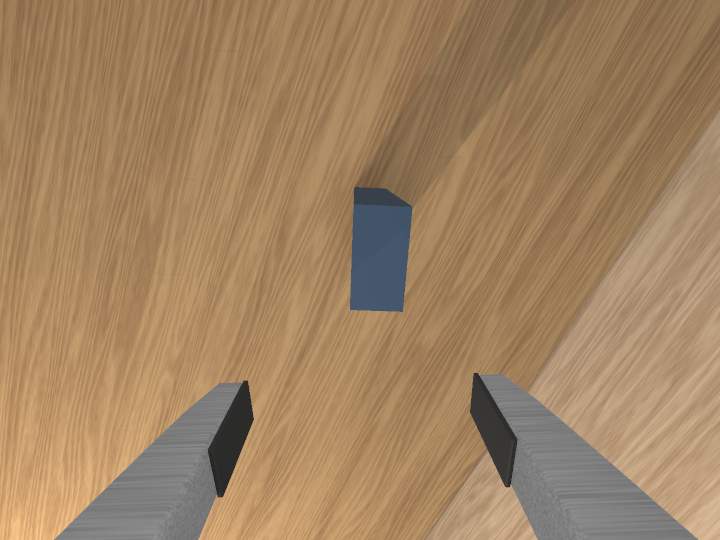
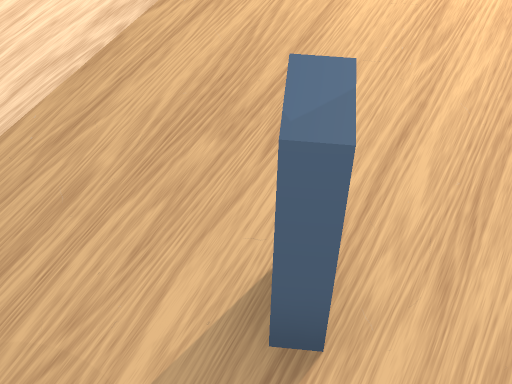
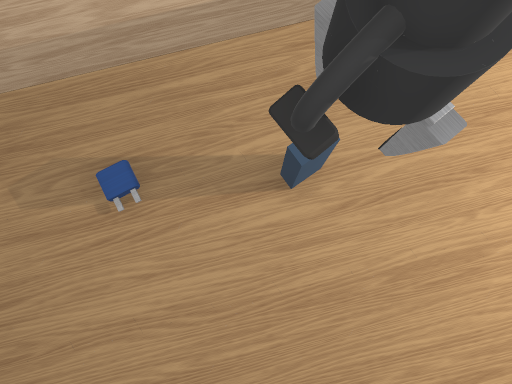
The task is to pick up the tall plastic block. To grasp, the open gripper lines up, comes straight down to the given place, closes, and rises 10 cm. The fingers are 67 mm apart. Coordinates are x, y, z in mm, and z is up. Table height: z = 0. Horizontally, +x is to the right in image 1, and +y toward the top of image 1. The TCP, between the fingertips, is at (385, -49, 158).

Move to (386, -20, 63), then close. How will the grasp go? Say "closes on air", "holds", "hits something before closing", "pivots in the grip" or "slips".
holds
